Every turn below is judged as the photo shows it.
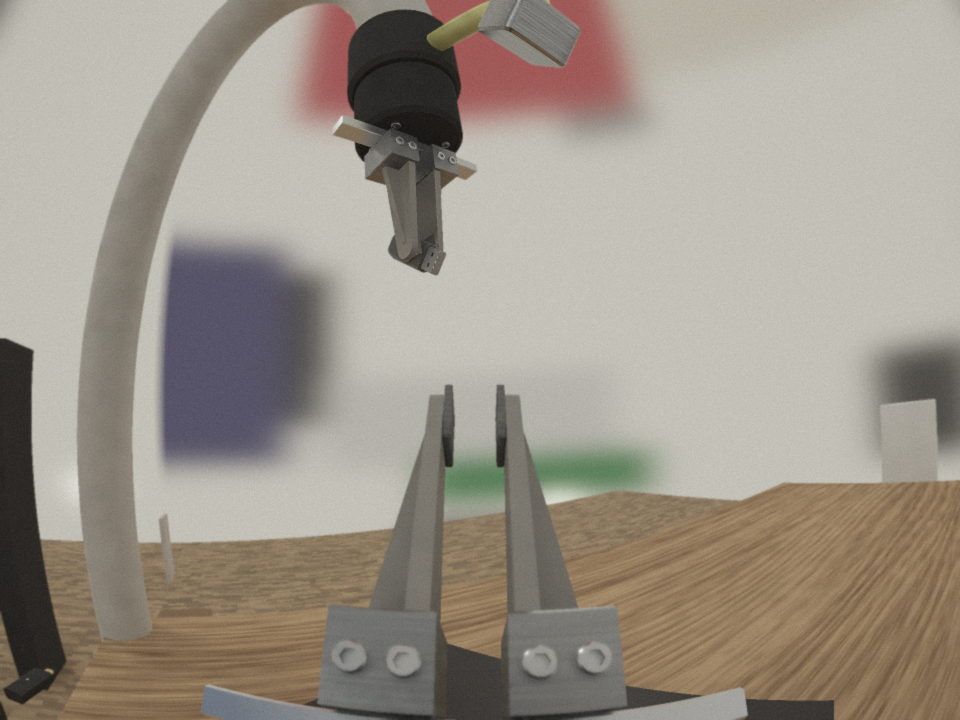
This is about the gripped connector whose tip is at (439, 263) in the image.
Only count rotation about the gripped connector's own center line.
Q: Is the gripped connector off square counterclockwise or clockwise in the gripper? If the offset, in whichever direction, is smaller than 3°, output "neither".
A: Clockwise
